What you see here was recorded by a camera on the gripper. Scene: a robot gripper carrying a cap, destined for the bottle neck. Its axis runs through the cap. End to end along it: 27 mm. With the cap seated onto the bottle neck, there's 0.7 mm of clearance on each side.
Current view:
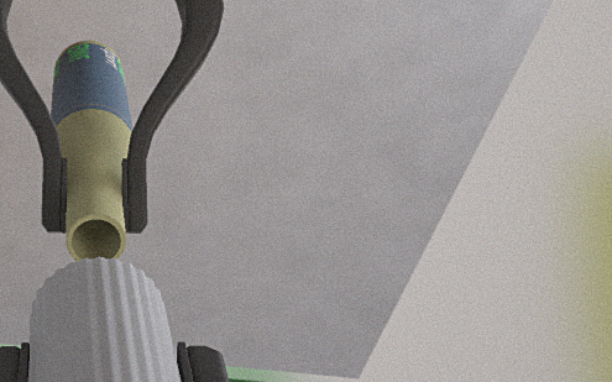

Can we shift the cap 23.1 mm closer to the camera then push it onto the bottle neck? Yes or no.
No. That move goes the wrong way. Shift the cap 23.1 mm farther from the camera. Then slide it straight on.

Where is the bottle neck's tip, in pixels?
(96, 241)

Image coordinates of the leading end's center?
(97, 316)

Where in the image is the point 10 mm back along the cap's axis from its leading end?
(101, 360)

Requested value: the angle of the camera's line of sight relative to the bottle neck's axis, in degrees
31°

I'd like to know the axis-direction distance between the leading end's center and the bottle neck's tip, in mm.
59.9 mm

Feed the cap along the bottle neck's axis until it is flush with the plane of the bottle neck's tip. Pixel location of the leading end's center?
(90, 150)

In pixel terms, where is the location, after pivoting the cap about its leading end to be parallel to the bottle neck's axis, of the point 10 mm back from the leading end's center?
(99, 360)
